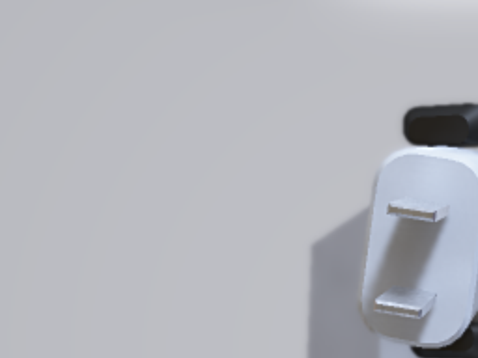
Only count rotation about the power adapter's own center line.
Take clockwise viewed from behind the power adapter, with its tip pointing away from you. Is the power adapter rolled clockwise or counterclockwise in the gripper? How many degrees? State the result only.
10° counterclockwise

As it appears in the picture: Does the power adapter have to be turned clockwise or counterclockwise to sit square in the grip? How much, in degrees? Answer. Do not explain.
10° counterclockwise
